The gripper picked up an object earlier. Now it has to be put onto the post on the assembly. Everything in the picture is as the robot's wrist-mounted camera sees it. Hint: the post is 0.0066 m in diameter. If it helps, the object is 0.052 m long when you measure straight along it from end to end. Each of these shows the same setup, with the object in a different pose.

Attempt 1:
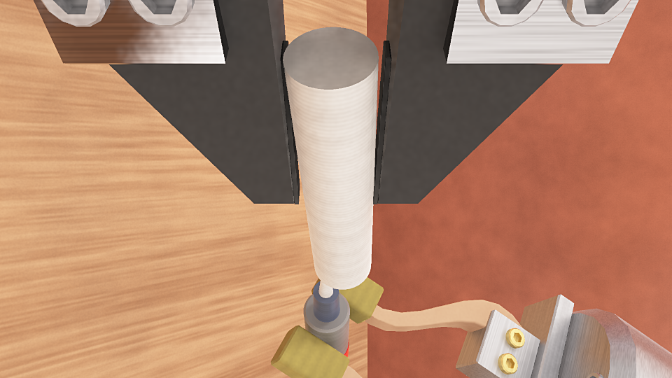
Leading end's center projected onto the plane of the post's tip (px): [342, 288]
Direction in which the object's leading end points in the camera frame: [0.04, 0.59, 0.80]

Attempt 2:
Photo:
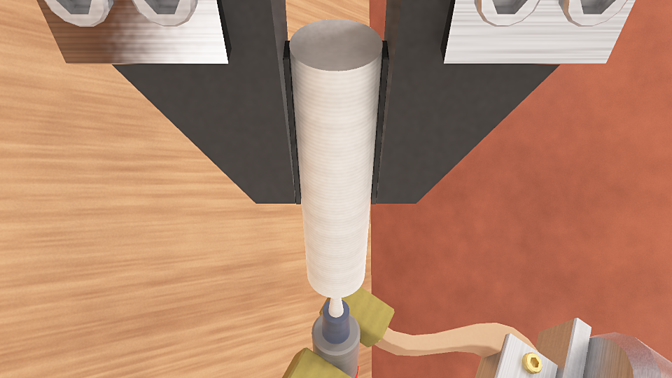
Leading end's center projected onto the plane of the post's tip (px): [335, 295]
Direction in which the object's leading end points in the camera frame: [0.00, 0.66, 0.75]

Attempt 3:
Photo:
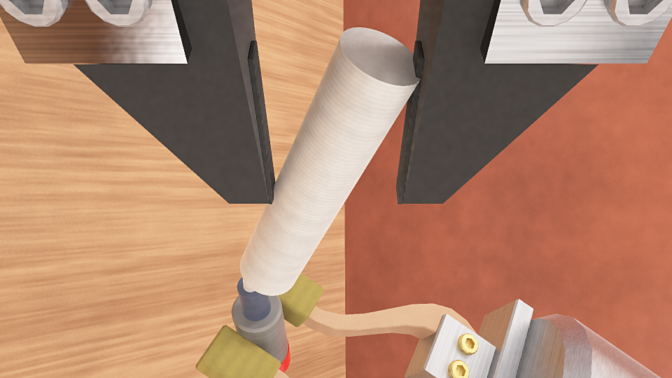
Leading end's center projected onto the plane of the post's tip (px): [269, 279]
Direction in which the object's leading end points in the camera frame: [-0.37, 0.63, 0.69]
